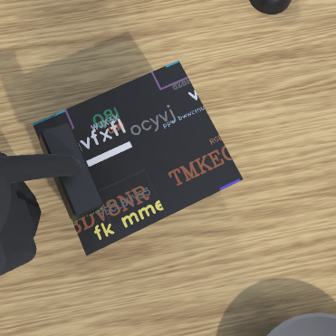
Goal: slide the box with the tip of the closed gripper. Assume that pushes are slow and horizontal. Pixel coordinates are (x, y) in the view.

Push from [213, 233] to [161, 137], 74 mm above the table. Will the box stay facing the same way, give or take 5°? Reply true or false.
false
